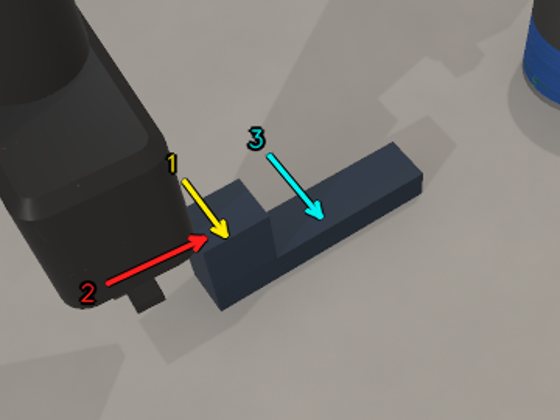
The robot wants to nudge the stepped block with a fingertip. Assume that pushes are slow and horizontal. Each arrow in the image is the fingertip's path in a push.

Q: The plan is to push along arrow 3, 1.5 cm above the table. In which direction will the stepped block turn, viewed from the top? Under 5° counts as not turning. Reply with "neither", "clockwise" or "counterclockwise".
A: clockwise
